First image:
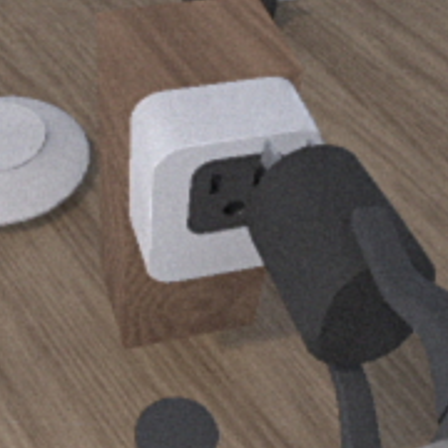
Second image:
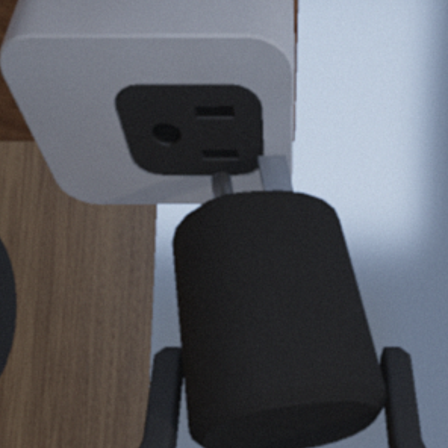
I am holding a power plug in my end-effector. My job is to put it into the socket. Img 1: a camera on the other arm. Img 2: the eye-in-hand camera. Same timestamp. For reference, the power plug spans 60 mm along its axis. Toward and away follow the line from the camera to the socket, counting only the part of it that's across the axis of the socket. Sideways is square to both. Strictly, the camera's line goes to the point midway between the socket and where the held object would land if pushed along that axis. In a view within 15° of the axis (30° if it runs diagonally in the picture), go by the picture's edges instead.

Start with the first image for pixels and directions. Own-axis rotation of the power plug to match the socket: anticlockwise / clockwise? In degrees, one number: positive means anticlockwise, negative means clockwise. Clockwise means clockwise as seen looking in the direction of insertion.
+8

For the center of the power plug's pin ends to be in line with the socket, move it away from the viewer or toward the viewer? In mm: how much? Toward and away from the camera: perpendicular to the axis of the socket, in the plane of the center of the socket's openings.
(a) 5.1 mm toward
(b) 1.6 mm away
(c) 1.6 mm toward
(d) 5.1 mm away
d

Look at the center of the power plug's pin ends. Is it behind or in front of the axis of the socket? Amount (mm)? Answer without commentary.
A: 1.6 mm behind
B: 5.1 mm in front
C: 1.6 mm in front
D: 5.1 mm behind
B

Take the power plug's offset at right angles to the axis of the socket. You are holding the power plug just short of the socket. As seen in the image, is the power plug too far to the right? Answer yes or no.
Yes

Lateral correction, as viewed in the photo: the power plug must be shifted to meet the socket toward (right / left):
Left

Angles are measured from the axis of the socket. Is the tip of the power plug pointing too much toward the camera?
No

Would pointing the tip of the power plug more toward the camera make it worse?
No

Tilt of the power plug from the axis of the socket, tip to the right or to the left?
Left

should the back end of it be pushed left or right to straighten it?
left
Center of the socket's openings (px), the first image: x=236, y=194
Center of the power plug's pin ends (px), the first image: x=282, y=164
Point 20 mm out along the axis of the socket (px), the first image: x=259, y=247
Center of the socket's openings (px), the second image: x=193, y=134
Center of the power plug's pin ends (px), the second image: x=246, y=176
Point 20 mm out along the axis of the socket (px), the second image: x=185, y=208
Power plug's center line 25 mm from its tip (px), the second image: x=262, y=266
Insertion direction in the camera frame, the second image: [0.00, -0.86, 0.52]
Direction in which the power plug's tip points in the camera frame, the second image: [-0.17, -0.84, 0.51]
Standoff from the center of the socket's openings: 1.6 mm
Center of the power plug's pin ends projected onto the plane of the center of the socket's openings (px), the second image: x=246, y=171
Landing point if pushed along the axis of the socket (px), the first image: x=280, y=160
